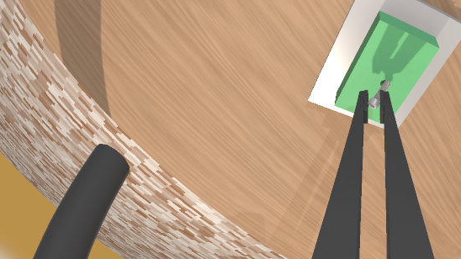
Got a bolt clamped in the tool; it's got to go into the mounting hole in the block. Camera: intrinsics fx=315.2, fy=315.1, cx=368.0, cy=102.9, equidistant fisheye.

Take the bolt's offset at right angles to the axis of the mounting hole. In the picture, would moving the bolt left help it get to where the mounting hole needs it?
Yes

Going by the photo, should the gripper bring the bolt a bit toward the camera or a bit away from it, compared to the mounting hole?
A bit away from the camera, 2 mm.

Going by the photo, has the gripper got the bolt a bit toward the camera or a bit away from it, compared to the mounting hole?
A bit toward the camera, 2 mm.

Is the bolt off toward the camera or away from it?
toward

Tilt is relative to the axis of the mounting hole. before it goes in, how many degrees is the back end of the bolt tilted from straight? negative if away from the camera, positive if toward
-16°

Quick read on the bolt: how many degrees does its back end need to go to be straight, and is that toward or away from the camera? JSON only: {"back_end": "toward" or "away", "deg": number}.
{"back_end": "toward", "deg": 16}

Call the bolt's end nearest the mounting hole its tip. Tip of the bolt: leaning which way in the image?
Right
